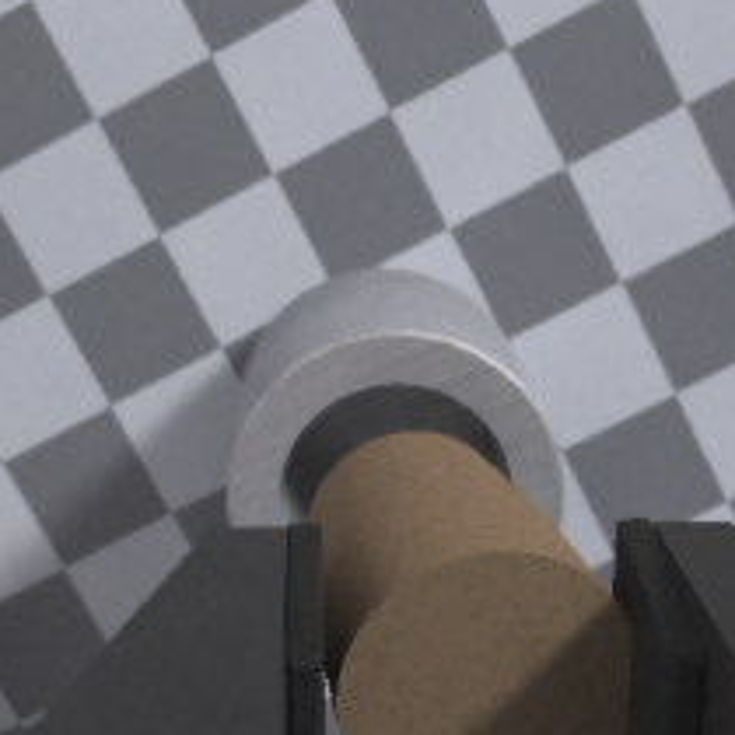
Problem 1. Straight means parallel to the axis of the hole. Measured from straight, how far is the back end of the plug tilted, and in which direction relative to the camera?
8°, away from the camera

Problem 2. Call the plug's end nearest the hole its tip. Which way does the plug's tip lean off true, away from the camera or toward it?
Toward

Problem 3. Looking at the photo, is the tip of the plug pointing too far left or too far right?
It's pointing too far left.

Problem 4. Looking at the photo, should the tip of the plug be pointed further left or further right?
It should be pointed further right.

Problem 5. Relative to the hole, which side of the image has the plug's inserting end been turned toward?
Left

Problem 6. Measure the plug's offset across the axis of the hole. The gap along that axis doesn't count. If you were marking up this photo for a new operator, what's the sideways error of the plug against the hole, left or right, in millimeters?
Right, 1 mm

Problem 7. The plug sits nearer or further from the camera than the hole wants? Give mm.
Nearer, 1 mm.

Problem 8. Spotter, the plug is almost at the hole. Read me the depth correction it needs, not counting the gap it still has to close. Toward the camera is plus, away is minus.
-1 mm
